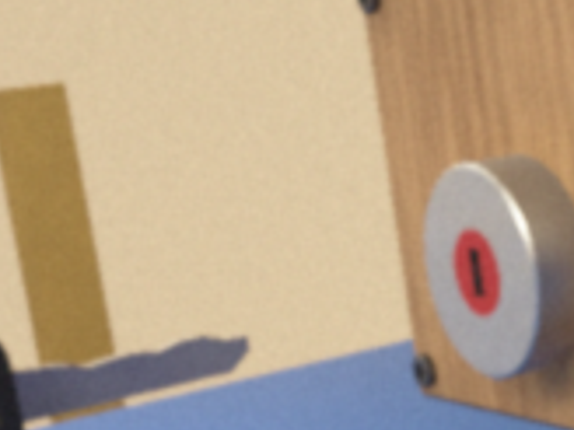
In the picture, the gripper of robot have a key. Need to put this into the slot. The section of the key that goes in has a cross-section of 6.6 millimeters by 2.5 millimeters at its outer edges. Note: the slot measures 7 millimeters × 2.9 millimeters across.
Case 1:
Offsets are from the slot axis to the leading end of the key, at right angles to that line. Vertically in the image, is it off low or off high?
Low
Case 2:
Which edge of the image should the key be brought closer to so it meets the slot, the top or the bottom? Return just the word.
top
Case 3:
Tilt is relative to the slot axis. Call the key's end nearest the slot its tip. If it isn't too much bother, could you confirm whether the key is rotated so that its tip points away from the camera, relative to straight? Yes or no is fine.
Yes
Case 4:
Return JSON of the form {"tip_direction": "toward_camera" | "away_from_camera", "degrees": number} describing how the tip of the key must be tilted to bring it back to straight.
{"tip_direction": "toward_camera", "degrees": 4.1}
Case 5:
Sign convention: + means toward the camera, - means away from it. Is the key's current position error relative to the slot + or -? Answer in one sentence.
The error is -.
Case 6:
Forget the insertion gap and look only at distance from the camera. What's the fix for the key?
Move it toward the camera.
